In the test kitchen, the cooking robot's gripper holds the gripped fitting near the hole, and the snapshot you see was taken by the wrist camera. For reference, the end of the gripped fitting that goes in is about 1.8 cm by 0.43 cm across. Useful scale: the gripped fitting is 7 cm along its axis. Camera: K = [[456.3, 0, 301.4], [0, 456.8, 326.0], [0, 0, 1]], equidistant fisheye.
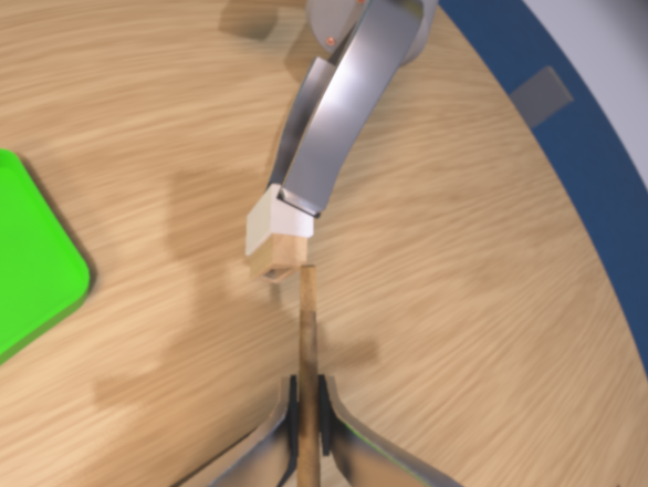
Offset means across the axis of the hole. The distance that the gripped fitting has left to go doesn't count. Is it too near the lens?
Yes

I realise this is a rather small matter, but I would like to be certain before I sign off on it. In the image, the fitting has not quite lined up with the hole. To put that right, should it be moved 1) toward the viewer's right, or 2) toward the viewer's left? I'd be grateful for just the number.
2

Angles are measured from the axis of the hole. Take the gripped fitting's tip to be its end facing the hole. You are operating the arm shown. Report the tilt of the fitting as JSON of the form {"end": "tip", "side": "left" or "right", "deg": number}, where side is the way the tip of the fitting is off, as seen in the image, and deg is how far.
{"end": "tip", "side": "left", "deg": 2}

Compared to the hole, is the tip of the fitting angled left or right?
Left.

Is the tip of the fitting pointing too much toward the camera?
Yes

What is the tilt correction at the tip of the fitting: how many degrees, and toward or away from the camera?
17° away from the camera
